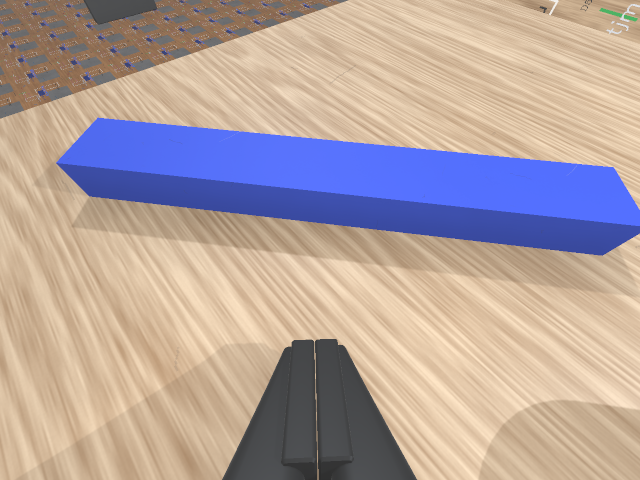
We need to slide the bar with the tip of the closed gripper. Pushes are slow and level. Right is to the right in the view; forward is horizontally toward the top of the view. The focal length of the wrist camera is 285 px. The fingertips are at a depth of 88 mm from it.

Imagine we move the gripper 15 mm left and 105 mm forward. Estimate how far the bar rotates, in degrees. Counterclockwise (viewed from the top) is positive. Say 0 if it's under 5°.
-19
